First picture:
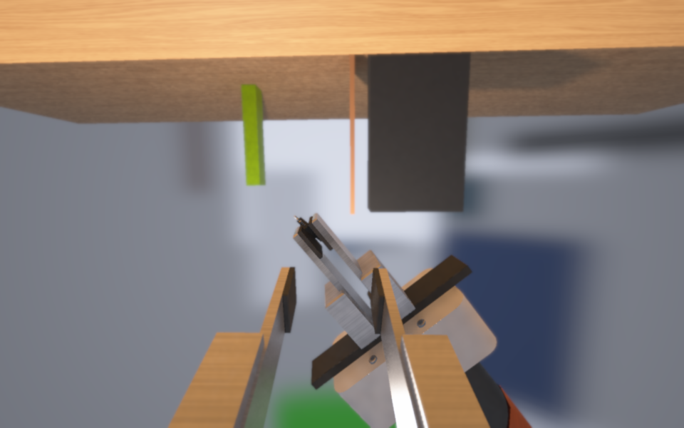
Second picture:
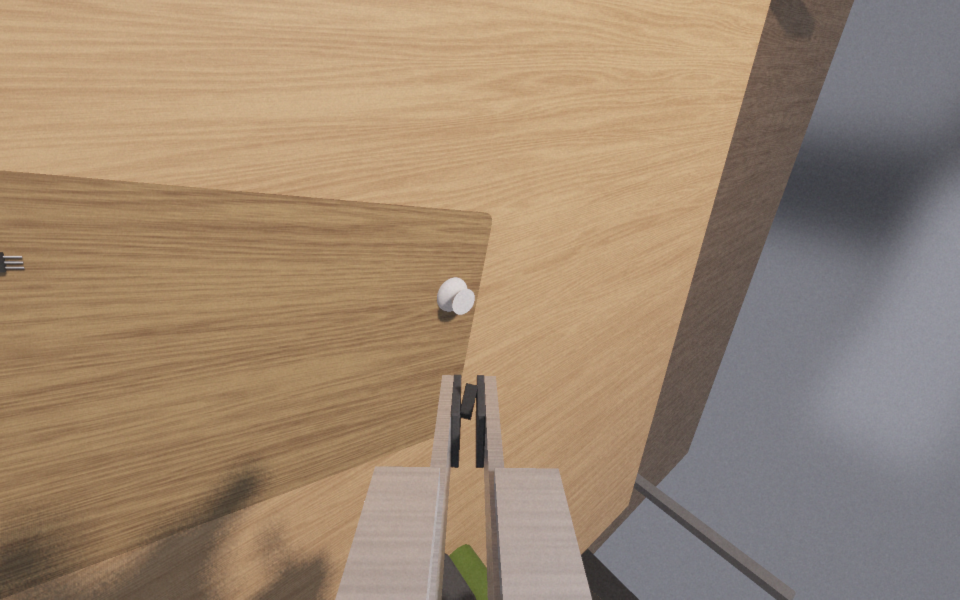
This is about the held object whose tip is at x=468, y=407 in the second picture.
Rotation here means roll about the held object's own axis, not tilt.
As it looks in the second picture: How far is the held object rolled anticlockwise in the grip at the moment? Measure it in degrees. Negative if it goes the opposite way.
-12
